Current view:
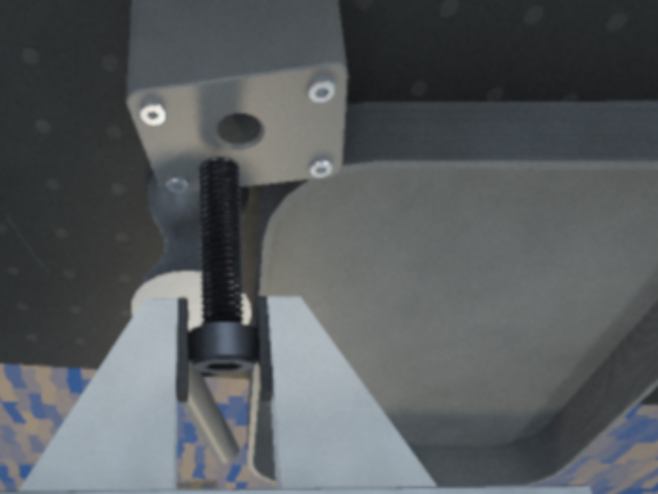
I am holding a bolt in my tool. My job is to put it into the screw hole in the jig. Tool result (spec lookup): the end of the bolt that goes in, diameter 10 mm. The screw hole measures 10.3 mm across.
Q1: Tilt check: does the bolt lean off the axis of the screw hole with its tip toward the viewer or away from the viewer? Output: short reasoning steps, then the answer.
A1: Tip at x=219, y=166
30 mm back along its center line: x=221, y=284
If it were straight, that would be at x=221, y=276
The difference has a component of 9.6 px away from the viewer
At about 2.18 px/mm, that's 9.6 / 2.18 = 4.4 mm
Its rear end leans asin(4.4 / 30) = 8° that way, so its tip points toward the viewer
Final answer: Toward

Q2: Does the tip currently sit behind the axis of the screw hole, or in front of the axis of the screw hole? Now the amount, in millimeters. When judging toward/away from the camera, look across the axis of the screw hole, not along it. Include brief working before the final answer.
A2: Tip at x=219, y=166, screw hole at x=239, y=132
Gap along the axis ≈ 4.9 mm
Pushed straight in, it lands at x=218, y=150
Its miss has a component of 17.5 px away from the viewer
Scale that way ≈ 2.95 px/mm
Offset = 17.5 / 2.95 = 5.9 mm
Final answer: 5.9 mm behind

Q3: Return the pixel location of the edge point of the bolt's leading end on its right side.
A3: x=239, y=166

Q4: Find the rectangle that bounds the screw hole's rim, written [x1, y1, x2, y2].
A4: [217, 116, 261, 147]

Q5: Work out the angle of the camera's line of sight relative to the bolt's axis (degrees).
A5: 59

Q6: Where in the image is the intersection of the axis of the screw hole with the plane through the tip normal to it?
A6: x=239, y=149
